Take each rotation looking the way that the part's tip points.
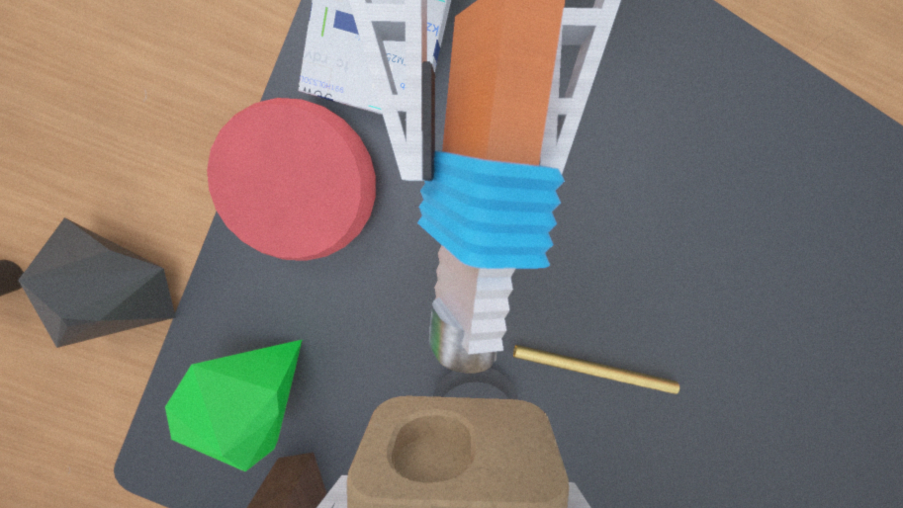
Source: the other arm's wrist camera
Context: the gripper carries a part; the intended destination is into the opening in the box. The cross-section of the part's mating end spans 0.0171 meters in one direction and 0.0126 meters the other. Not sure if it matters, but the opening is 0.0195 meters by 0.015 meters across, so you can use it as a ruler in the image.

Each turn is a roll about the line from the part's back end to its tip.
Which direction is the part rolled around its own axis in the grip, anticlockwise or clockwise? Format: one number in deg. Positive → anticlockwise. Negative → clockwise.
22
